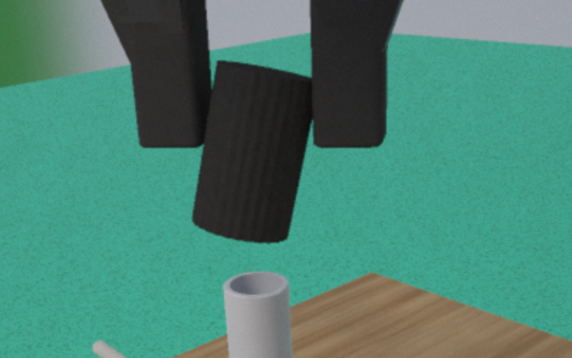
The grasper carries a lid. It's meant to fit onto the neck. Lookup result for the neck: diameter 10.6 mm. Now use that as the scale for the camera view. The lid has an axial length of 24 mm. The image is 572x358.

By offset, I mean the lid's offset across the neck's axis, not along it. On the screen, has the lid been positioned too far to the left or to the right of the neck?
It has been positioned too far to the left.
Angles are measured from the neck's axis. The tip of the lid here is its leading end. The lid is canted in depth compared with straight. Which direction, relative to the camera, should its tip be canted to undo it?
Away from the camera
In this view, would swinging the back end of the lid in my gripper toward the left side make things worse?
No
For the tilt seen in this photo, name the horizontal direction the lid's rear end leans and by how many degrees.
Right, 14°
